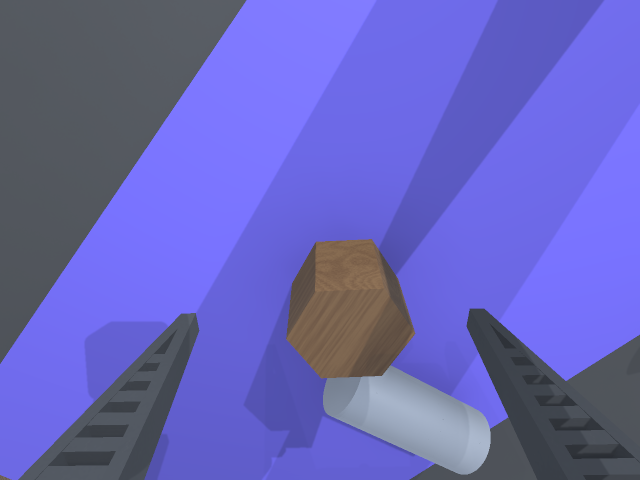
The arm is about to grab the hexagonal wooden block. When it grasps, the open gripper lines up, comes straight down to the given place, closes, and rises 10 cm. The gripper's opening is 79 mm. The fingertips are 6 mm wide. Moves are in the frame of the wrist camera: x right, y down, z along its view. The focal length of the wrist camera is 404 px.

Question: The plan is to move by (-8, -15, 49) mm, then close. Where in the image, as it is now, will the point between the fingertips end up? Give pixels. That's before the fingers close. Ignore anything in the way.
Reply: (309, 259)

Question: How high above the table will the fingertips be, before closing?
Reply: 12 mm

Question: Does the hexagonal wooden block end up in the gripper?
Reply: No

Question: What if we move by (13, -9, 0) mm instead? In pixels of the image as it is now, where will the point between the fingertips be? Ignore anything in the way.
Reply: (377, 289)

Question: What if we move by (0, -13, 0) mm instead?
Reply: (332, 276)
